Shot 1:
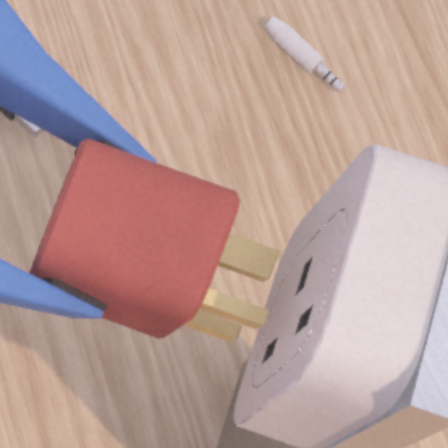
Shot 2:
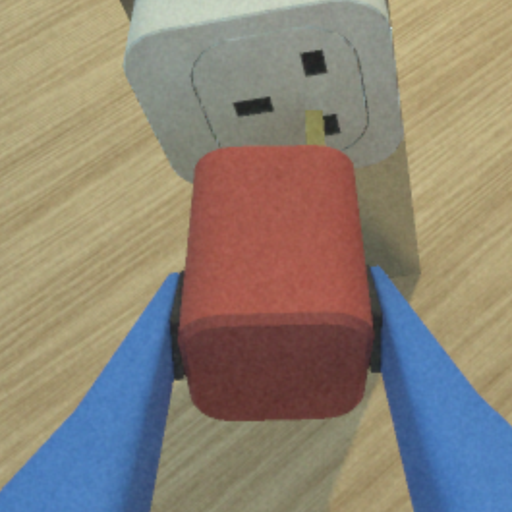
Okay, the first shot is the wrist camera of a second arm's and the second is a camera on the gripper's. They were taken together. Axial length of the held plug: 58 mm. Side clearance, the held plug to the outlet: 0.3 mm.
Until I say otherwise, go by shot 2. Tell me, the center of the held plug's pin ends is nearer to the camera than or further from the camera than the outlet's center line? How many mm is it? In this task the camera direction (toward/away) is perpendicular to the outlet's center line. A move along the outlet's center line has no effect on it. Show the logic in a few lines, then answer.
Shot 2: leading end at [274, 149], outlet at [283, 102]
Shot 1: leading end at [262, 293], outlet at [296, 302]
Let g be the gap along the axis, d the offset away from shot 2's camera, and s the offset to the right in shot 2
s ≈ -2.6 mm
In shot 2 it looks 11.9 mm out along the axis: 0.72 g + 0.7 d + 0.01 s = 11.9
In shot 1 it looks 8.5 mm out along the axis: 0.97 g + 0.21 d - 0.07 s = 8.5
Solving: g = 6.3 mm, d = 10.6 mm
Answer: 10.6 mm further
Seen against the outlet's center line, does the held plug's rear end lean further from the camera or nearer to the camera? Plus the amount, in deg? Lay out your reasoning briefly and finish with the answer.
If it were straight, the held plug would be seen about 50° from end-on
It's seen about 48° from end-on
Its rear end leans 50 - 48 = 2° nearer to the camera, so its leading end points further from the camera
Answer: 2 degrees nearer
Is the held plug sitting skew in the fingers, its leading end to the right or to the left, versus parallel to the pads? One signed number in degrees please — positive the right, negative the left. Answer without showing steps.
+1
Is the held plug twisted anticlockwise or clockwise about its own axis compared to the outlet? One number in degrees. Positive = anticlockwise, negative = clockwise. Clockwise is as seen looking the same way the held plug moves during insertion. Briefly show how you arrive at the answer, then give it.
Across its leading end, its midline runs from [228, 150] to [320, 149]
Matched to the outlet, that would run from [229, 156] to [319, 143]
So it's rolled about 11° clockwise
Answer: -11
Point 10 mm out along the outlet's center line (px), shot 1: [257, 288]
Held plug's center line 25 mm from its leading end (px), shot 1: [170, 260]
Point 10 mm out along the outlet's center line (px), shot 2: [284, 132]
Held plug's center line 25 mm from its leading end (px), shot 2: [275, 232]
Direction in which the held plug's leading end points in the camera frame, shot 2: [-0.03, -0.69, 0.73]
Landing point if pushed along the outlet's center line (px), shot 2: [273, 131]
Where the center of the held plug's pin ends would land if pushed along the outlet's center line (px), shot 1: [285, 301]
